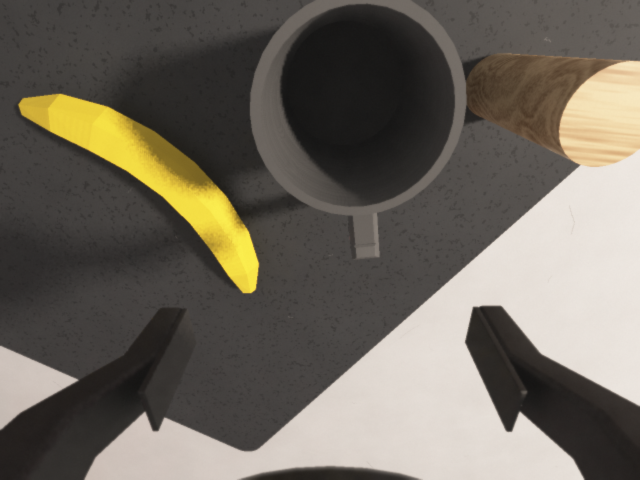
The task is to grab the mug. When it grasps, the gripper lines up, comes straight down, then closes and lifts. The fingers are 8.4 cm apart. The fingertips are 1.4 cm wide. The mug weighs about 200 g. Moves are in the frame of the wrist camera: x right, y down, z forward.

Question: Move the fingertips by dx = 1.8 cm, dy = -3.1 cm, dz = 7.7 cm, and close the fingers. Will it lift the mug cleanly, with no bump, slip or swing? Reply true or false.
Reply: true
